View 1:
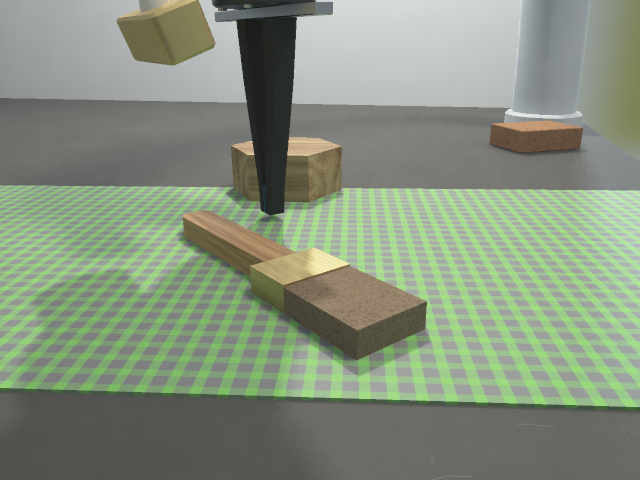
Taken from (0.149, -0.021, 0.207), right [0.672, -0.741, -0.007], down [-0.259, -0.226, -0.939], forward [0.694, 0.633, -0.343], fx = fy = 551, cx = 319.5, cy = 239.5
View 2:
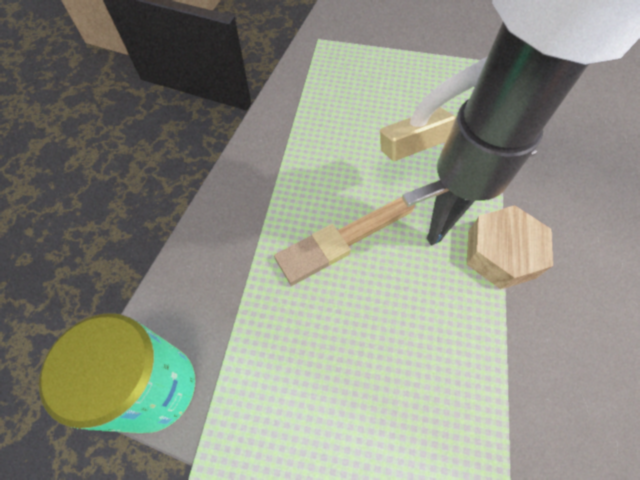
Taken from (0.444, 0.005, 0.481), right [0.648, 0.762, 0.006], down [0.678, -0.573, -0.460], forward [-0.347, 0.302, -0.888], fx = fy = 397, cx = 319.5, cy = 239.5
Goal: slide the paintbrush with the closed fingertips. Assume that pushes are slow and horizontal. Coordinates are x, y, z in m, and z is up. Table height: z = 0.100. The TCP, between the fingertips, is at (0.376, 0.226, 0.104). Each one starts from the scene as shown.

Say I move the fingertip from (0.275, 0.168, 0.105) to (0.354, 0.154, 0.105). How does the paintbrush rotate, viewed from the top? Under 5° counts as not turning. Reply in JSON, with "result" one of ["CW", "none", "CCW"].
{"result": "CW"}

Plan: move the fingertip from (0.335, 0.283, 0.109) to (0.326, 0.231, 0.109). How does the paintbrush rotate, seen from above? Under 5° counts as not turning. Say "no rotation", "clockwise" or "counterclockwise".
no rotation
